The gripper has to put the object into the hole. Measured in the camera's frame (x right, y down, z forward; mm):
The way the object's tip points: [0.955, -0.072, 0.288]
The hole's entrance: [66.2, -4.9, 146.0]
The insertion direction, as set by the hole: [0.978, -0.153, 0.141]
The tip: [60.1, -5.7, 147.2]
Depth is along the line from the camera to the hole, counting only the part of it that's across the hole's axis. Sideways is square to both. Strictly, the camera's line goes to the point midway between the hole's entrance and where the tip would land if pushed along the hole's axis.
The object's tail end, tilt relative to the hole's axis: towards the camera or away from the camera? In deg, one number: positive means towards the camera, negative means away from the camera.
9

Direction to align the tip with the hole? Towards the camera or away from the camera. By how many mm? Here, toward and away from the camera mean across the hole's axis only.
Towards, 1.9 mm

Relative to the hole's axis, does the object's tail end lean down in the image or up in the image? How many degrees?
Up, 4 deg

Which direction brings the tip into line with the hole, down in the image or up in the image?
Down
